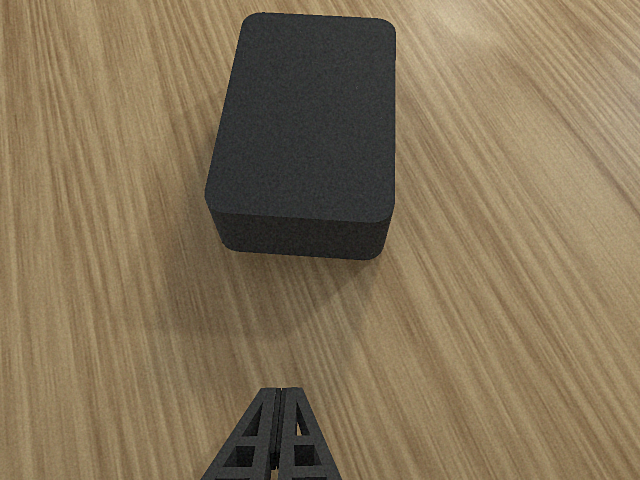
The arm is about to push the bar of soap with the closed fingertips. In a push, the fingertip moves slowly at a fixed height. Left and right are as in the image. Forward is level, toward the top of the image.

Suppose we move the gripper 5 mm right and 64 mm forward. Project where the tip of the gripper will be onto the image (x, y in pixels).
(303, 196)

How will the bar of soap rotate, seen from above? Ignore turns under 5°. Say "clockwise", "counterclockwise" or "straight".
straight
